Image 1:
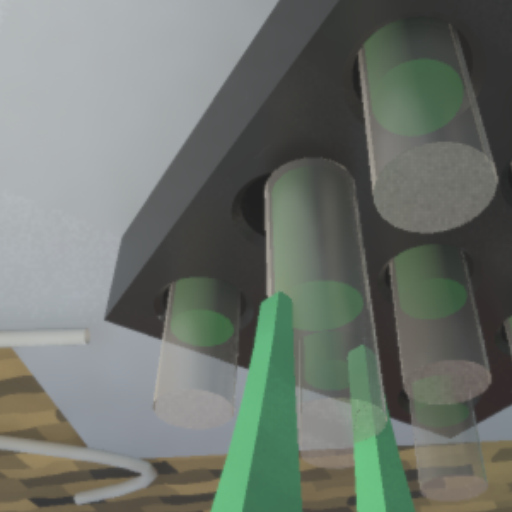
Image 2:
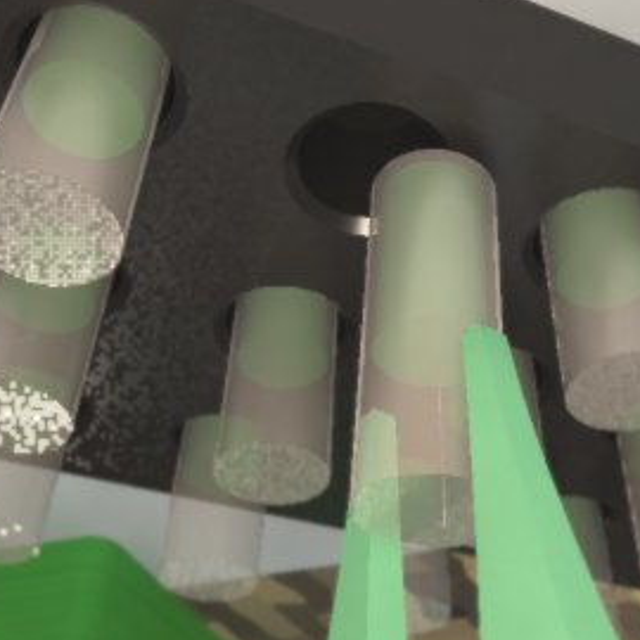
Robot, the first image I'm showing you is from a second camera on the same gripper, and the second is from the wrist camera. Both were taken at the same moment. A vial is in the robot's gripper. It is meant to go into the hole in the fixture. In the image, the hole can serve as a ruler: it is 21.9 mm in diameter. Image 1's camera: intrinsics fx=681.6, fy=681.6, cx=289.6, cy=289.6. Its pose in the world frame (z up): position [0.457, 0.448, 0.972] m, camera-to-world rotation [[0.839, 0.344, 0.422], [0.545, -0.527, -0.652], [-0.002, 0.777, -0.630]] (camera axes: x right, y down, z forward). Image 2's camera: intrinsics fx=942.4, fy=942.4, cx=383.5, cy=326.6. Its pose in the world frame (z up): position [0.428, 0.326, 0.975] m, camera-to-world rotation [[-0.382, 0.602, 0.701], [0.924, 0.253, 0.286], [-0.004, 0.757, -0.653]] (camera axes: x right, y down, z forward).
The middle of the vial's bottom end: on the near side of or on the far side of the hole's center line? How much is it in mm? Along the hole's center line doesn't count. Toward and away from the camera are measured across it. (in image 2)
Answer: 2.6 mm to the far side

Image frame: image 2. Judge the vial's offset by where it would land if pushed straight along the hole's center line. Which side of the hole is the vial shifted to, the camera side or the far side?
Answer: The far side, 2.6 mm.

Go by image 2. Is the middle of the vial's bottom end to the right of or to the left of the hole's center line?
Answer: right

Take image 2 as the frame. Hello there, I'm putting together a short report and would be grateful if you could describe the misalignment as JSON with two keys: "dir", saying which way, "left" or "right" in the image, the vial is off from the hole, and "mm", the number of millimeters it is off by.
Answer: {"dir": "right", "mm": 9.8}

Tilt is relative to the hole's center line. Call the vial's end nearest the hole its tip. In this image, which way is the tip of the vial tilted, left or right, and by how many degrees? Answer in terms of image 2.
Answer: Right, 2.2 degrees

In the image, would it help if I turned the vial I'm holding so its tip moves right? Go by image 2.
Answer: No
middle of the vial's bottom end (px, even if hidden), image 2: (433, 192)
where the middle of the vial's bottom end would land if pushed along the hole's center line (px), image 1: (309, 183)
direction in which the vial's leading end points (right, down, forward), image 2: [0.04, -0.79, 0.61]
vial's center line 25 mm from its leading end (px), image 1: (317, 283)
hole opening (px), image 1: (290, 214)
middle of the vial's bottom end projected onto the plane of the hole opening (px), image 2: (433, 185)
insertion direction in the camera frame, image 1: [0.00, -0.78, 0.63]
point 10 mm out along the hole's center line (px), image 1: (289, 247)
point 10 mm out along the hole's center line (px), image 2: (367, 218)
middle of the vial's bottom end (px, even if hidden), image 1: (309, 188)
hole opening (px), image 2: (368, 173)
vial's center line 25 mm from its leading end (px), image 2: (431, 321)

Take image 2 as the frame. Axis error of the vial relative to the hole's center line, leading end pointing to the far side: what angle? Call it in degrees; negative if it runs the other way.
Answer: -2.9

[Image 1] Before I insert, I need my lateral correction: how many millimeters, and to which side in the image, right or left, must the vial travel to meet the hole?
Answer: 4.3 mm, left

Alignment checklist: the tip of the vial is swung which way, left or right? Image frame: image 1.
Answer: left

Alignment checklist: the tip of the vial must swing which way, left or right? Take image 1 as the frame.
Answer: right
